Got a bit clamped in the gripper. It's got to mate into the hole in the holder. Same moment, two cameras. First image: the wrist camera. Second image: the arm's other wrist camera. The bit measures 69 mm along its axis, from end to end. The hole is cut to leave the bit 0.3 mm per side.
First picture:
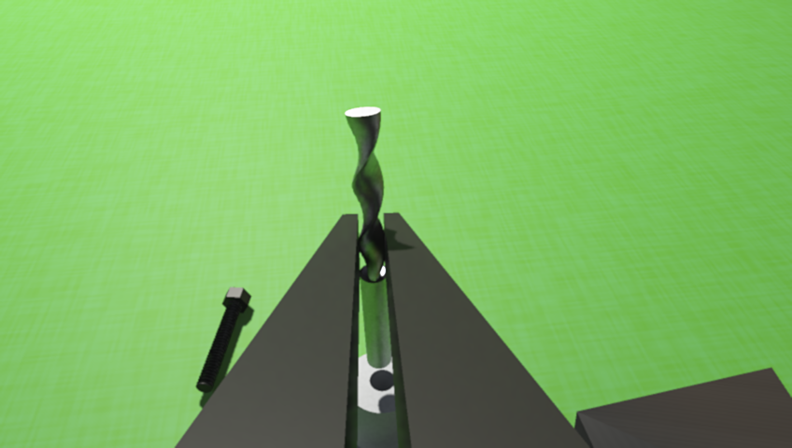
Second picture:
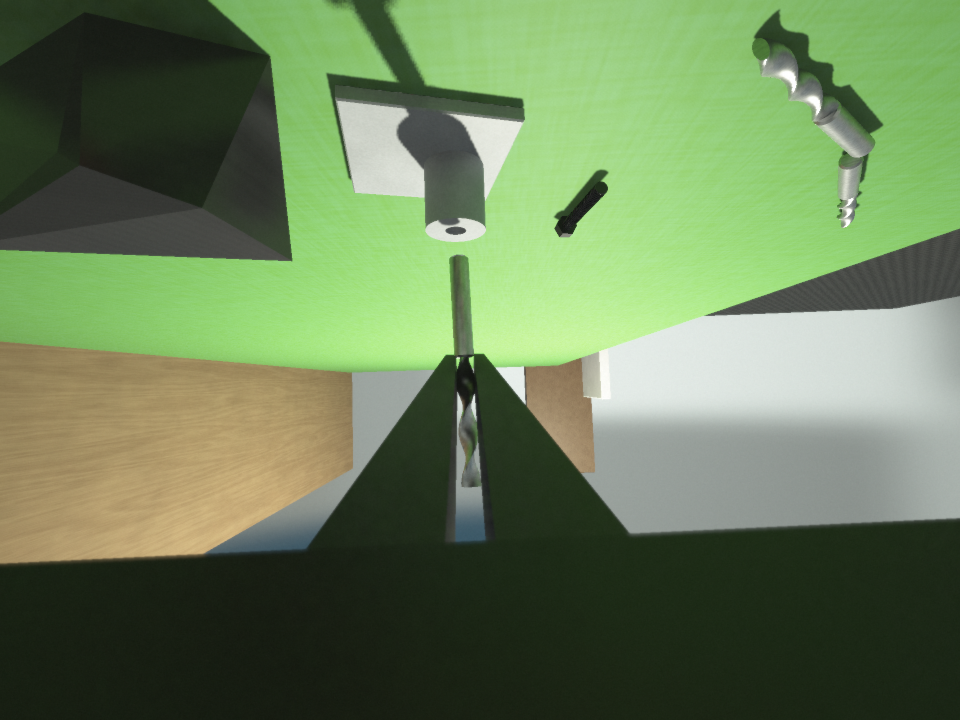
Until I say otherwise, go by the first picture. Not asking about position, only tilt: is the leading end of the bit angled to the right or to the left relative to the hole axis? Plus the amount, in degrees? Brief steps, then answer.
Leading end at [379, 359]
50 mm back along its center line: [368, 201]
If it were straight, that would be at [375, 198]
The difference has a component of 6.8 px to the left
At about 5.26 px/mm, that's 6.8 / 5.26 = 1.3 mm
Its tail end leans asin(1.3 / 50) = 1° that way, so its leading end points to the right
=> 1 degree right
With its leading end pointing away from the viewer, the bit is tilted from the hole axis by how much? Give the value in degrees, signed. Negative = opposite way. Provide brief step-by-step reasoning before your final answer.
Leading end at [379, 359]
50 mm back along its center line: [368, 201]
If it were straight, that would be at [375, 198]
The difference has a component of 2.4 px toward the viewer
At about 3.22 px/mm, that's 2.4 / 3.22 = 0.7 mm
Its tail end leans asin(0.7 / 50) = 1° that way, so its leading end points away from the viewer
=> 1
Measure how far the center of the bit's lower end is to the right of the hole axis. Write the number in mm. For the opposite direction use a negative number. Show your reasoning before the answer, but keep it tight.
Leading end at [379, 359], hole at [382, 380]
Gap along the axis ≈ 8.3 mm
Pushed straight in, it lands at [379, 379]
Its miss has a component of 2.6 px to the left
Scale that way ≈ 3.93 px/mm
Offset = 2.6 / 3.93 = 0.7 mm
=> -0.7
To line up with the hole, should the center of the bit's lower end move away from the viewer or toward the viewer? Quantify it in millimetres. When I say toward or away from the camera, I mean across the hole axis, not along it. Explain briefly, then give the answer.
The first picture: leading end at [379, 359], hole at [382, 380]
The second picture: leading end at [458, 257], hole at [455, 230]
Let g be the gap along the axis, d the offset away from the first picture's camera, and s the offset to the right in the first picture
s ≈ -0.7 mm
In the first picture it looks 4.9 mm out along the axis: 0.57 g + 0.82 d = 4.9
In the second picture it looks 7.7 mm out along the axis: 0.93 g + 0.37 d = 7.7
Solving: g = 8.2 mm, d = 0.3 mm
=> 0.3 mm toward
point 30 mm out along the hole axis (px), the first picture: [380, 300]
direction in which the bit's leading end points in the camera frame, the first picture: [0.02, 0.76, 0.65]
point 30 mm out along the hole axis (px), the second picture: [458, 326]
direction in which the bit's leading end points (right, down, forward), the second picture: [-0.06, -1.00, 0.08]
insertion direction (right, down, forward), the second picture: [-0.03, -1.00, 0.07]
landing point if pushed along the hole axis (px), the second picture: [457, 230]
